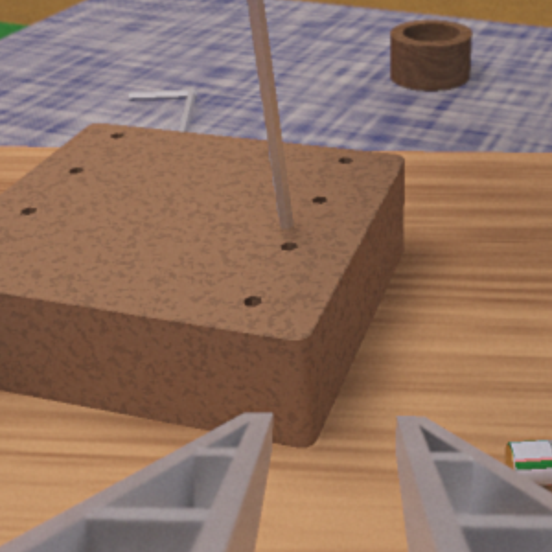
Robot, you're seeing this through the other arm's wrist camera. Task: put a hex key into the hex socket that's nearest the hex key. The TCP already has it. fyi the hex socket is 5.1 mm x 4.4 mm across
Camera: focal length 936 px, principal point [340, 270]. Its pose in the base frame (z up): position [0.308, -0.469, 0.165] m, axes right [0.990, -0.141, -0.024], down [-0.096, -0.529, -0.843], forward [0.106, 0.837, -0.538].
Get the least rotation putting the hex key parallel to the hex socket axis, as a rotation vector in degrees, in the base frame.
[-9, 4, 0]

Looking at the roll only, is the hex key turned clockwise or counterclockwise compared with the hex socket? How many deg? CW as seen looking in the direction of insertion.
Unclear from this view: somewhere between 6° clockwise and 48° counterclockwise. I'd look again from closer, or from another side.

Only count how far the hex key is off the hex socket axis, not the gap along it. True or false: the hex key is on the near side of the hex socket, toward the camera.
False

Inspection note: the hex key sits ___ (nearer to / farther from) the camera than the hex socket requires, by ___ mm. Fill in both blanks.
Farther from, 8 mm

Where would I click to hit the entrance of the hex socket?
[289, 246]

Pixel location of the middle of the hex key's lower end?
[286, 225]

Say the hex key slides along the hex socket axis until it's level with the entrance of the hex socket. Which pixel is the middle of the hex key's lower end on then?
[287, 231]

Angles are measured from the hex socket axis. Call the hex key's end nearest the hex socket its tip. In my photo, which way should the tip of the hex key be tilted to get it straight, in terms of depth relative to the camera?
Toward the camera

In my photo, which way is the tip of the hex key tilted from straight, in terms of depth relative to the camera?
Away from the camera

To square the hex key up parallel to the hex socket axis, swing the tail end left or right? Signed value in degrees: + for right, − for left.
3

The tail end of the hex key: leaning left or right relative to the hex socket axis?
left

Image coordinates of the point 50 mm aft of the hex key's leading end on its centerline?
[264, 65]

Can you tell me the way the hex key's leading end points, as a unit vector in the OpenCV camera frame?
[0.07, 0.74, 0.67]
